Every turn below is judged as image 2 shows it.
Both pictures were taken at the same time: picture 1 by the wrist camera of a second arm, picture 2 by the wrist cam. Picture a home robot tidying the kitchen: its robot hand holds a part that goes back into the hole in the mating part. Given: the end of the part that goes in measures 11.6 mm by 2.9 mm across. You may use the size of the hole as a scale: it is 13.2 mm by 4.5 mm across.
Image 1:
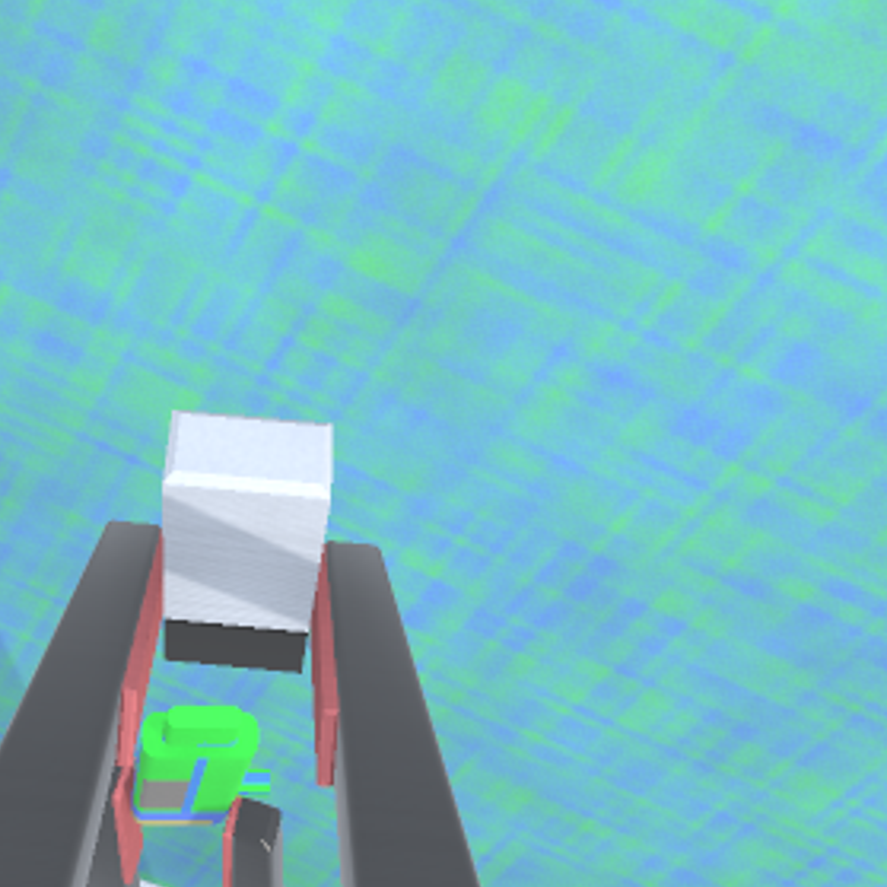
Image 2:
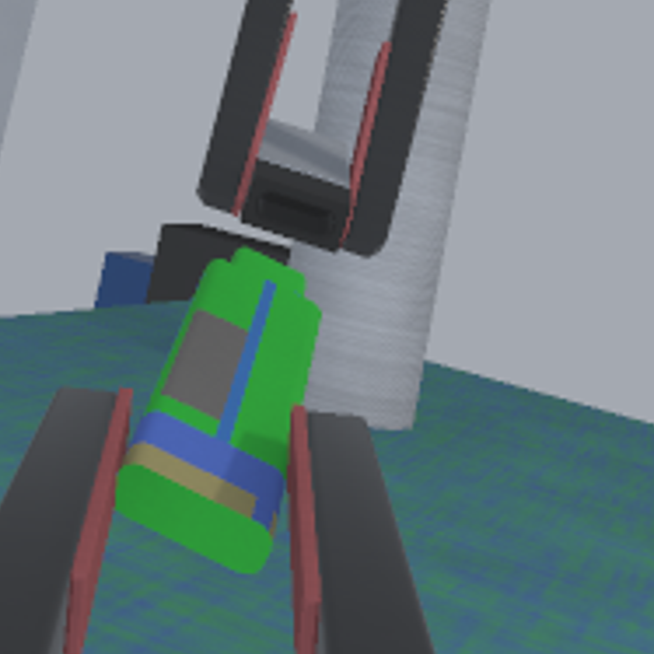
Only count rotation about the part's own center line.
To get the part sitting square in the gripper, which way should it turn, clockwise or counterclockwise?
counterclockwise
